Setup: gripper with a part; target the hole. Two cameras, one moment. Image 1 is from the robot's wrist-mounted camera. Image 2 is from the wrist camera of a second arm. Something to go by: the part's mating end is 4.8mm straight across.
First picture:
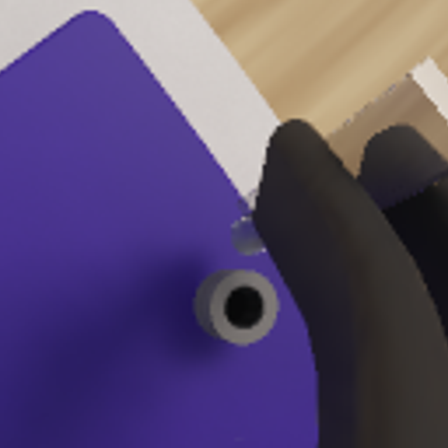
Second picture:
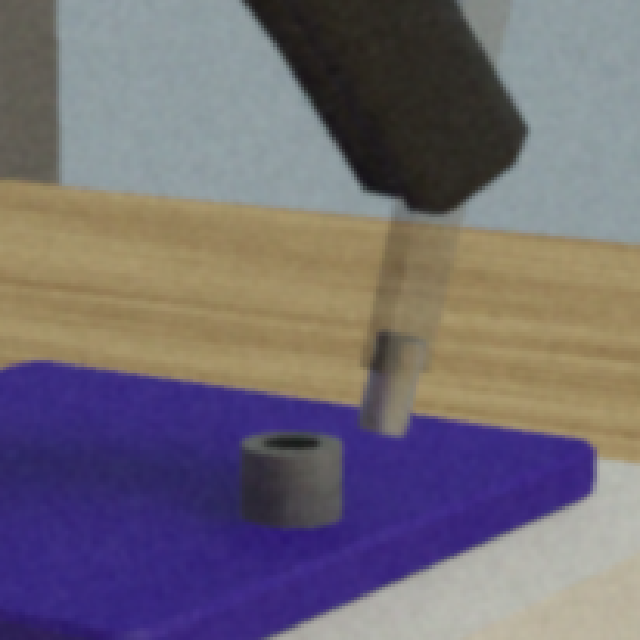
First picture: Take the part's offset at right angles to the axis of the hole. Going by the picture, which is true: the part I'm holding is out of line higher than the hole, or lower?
higher

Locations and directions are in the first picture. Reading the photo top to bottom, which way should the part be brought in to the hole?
Toward the bottom

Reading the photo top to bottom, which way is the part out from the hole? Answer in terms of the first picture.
Toward the top

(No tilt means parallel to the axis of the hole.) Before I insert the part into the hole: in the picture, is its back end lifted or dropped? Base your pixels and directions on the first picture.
Lifted

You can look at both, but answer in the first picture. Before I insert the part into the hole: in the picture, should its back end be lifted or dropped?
Dropped
